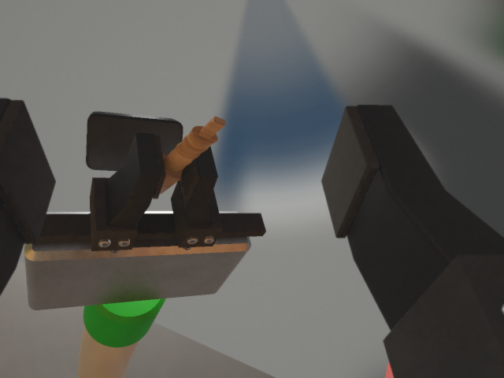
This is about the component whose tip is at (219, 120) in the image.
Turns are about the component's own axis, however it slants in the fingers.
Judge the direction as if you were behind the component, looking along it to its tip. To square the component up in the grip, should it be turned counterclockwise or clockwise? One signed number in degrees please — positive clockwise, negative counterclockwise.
18.3

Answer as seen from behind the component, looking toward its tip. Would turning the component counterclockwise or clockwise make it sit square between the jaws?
Clockwise
